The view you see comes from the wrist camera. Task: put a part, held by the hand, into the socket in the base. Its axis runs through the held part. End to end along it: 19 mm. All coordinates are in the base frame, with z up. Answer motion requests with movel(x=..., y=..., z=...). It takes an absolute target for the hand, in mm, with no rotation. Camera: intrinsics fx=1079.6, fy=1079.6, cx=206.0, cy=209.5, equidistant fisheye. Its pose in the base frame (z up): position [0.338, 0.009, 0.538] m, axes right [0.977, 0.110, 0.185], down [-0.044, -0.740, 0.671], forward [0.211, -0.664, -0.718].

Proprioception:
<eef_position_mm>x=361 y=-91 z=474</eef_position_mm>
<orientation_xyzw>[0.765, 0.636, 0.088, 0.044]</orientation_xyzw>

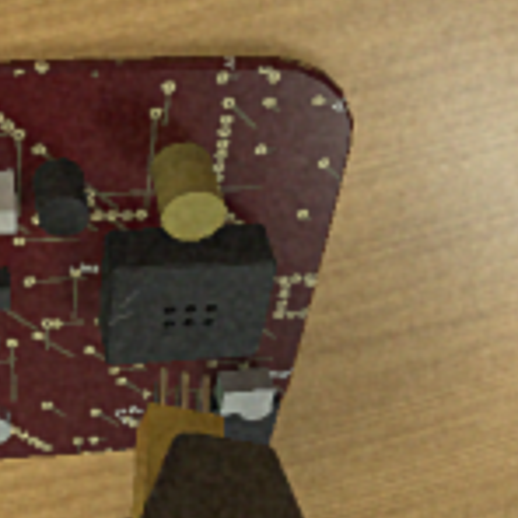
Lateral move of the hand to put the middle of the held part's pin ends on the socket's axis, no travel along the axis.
movel(x=364, y=-91, z=474)
